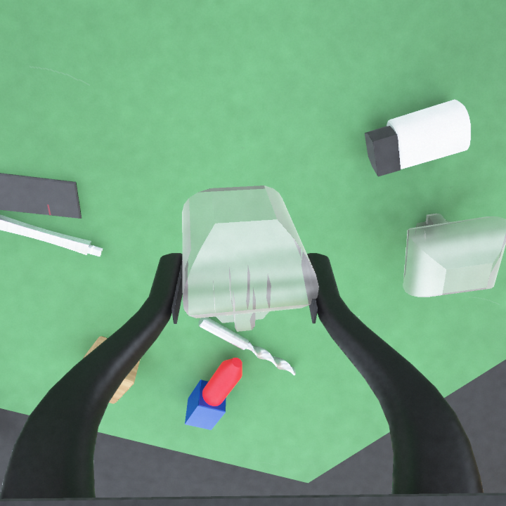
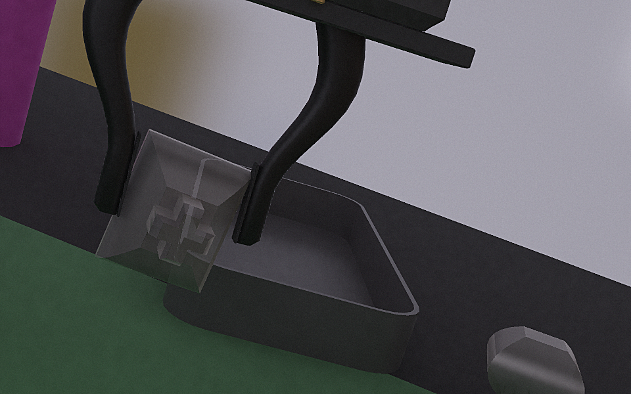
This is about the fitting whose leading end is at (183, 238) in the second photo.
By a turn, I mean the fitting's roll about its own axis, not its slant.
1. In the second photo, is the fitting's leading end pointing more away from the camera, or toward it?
toward

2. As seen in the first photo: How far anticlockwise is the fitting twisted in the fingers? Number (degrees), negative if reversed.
8
